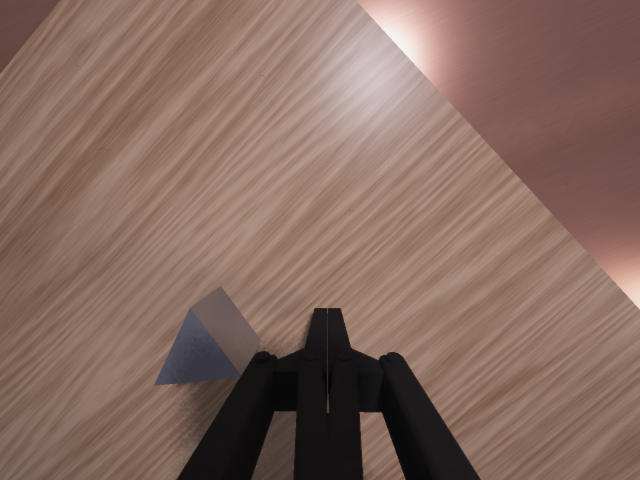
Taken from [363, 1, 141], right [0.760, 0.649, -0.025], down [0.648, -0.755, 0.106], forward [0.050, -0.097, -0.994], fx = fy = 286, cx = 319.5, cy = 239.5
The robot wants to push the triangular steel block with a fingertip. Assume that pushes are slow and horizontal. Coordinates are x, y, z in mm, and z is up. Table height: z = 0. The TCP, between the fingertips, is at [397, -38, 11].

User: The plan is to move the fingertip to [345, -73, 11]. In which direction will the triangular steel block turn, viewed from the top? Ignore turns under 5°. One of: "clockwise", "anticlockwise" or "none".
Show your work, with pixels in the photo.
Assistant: The push goes from [327, 321] to [196, 305].
In the photo, it goes mostly left.
The center of mass is at [211, 339]. Projected to the push's height, it's at [216, 333].
The push's line passes above the center of mass.
Pushing left, above the center of mass, turns it counterclockwise.
Answer: anticlockwise

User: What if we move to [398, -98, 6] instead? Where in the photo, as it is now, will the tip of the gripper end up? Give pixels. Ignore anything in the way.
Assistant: [251, 404]
